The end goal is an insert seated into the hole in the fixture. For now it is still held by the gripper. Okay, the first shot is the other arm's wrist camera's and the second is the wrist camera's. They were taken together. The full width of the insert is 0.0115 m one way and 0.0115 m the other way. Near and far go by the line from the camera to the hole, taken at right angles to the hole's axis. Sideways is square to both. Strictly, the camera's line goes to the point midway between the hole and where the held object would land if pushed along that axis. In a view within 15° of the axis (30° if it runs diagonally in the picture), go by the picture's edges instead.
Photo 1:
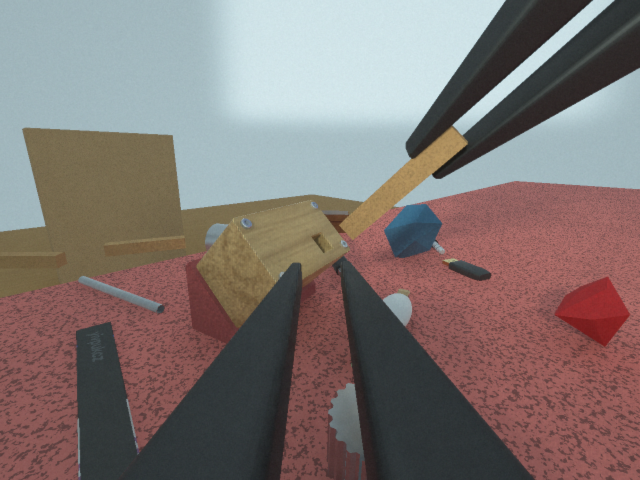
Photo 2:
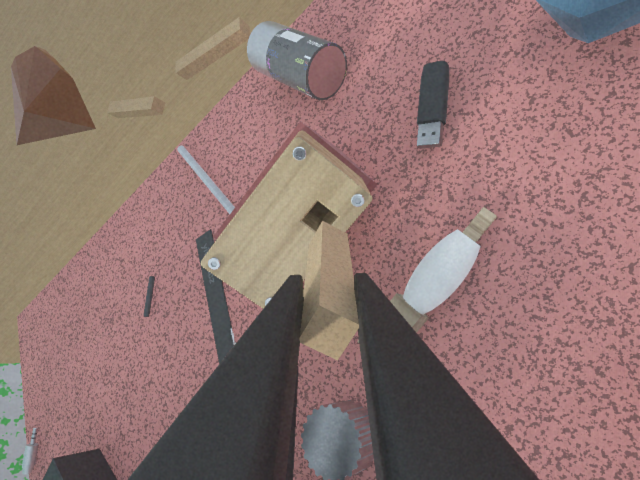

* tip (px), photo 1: [349, 229]
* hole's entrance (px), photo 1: [322, 242]
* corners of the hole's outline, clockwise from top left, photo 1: [312, 236], [321, 232], [333, 247], [323, 252]
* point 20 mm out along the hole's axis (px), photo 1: [344, 222]
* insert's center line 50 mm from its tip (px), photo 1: [417, 168]
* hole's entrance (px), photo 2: [319, 219]
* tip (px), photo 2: [328, 238]
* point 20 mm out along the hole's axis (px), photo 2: [320, 232]
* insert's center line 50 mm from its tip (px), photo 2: [328, 292]
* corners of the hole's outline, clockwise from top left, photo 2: [317, 200], [338, 217], [321, 236], [301, 221]
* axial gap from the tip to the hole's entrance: 20.0 mm
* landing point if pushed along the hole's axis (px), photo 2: [327, 225]
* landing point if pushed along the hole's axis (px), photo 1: [326, 248]
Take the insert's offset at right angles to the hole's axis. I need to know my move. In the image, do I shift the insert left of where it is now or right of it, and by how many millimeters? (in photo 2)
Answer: Left of it, 3.2 mm
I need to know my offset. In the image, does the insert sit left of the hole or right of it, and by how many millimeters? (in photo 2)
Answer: Right of it, 3.2 mm
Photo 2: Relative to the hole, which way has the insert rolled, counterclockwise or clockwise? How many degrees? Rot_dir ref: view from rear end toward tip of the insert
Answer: counterclockwise, 10°
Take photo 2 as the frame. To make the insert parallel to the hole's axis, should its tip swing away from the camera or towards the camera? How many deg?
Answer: away, 1°
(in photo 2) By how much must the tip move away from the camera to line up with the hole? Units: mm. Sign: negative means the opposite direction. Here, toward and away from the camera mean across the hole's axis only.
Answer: -3.1
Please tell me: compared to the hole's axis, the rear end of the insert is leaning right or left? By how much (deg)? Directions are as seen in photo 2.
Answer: left, 1°
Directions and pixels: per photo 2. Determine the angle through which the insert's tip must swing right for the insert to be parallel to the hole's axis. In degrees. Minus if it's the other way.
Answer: -1
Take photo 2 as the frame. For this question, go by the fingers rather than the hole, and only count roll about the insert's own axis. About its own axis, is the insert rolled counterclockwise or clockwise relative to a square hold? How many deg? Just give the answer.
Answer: clockwise, 31°
